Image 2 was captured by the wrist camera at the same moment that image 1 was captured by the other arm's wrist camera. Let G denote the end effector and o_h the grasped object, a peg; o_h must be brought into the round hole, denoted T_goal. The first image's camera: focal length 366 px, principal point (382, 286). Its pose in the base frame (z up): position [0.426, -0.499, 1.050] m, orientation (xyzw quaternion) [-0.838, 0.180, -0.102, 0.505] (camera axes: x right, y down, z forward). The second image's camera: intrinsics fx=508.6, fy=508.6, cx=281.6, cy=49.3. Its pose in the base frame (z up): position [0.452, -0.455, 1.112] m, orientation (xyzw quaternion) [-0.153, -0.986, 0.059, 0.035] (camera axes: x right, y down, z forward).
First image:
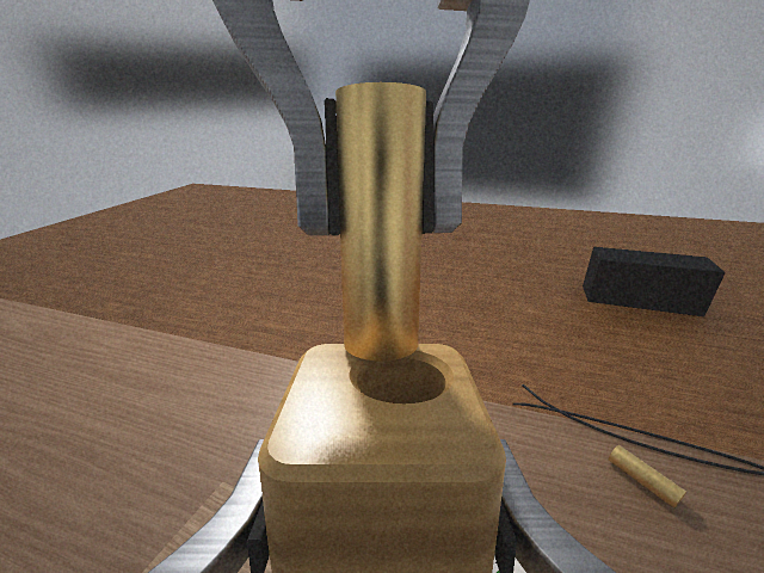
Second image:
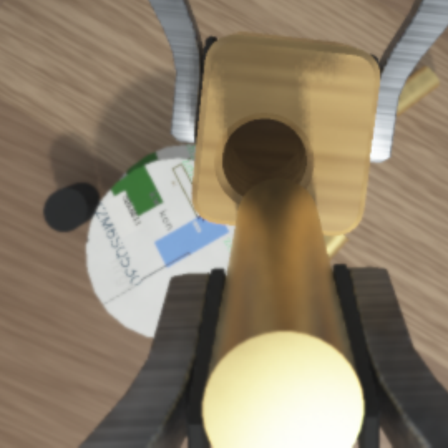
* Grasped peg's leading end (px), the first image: (381, 343)
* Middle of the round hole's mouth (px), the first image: (401, 372)
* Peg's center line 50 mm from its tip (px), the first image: (381, 121)
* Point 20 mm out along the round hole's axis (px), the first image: (402, 284)
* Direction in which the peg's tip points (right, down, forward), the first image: [0.00, 0.96, 0.29]
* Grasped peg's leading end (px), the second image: (277, 218)
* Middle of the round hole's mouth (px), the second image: (264, 162)
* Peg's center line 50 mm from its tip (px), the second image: (282, 375)
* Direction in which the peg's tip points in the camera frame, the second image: [-0.02, -0.06, 1.00]
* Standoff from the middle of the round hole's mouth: 1 mm
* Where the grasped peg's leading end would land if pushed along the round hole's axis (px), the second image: (277, 216)
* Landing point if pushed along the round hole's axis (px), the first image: (381, 347)
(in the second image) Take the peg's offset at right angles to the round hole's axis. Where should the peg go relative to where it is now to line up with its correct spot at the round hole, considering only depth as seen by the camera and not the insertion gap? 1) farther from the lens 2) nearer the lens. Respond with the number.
2
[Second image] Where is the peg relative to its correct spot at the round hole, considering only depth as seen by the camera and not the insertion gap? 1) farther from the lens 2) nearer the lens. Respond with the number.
1
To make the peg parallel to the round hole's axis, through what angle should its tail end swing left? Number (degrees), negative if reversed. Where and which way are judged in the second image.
0
